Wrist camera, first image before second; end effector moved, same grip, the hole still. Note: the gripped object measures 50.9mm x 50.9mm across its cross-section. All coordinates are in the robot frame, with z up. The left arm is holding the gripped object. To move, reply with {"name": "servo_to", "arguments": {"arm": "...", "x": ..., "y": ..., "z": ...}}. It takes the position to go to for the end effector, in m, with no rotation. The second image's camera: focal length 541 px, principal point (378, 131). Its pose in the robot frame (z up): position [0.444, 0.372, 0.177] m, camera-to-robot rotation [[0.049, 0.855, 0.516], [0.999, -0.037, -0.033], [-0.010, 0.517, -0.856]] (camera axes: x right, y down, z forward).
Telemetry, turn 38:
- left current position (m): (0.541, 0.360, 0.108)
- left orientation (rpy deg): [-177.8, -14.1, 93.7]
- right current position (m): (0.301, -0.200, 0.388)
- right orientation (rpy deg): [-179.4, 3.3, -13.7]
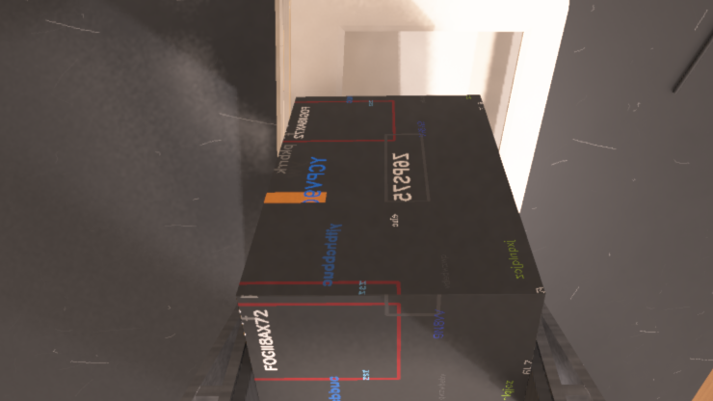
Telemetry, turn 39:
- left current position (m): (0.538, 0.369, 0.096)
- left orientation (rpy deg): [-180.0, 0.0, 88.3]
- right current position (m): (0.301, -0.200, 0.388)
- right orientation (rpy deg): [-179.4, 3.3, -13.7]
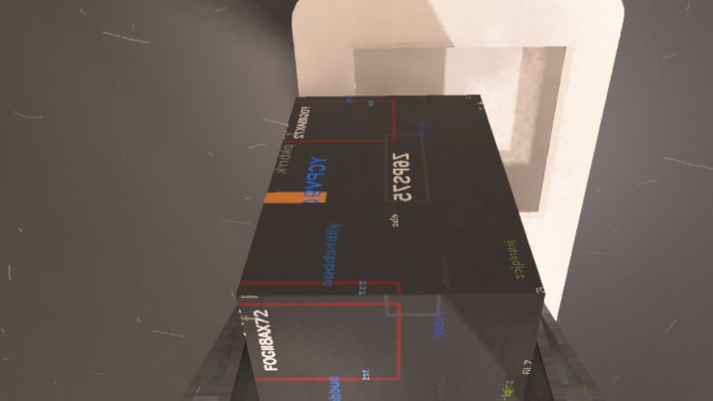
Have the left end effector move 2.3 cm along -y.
{"name": "servo_to", "arguments": {"arm": "left", "x": 0.538, "y": 0.346, "z": 0.096}}
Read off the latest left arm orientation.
[-180.0, 0.0, 88.3]
